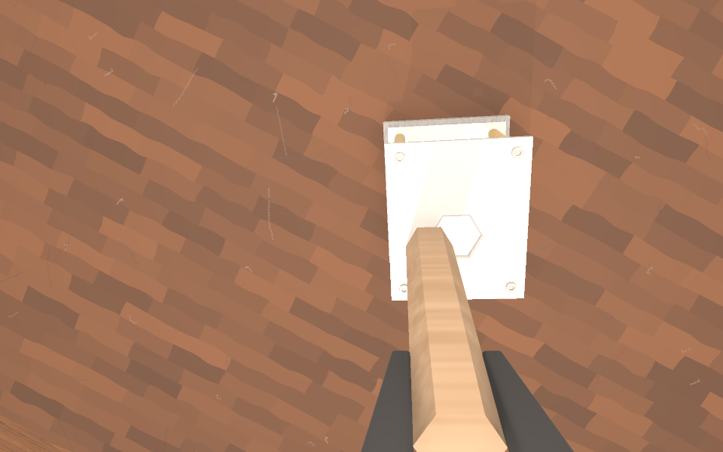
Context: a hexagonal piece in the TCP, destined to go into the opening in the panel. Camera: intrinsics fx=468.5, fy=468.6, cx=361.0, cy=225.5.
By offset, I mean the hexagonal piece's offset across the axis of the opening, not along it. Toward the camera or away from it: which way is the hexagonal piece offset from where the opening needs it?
Away

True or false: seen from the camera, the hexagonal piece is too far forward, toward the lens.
False

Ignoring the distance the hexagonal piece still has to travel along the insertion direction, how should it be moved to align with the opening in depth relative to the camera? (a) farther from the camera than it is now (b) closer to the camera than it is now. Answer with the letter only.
b

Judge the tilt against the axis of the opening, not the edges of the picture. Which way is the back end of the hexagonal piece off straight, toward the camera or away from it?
Away from the camera, by 1.6°.

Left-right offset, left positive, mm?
11 mm

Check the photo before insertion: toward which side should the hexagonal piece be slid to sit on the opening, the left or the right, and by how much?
The right, 11 mm

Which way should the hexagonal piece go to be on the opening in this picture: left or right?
right
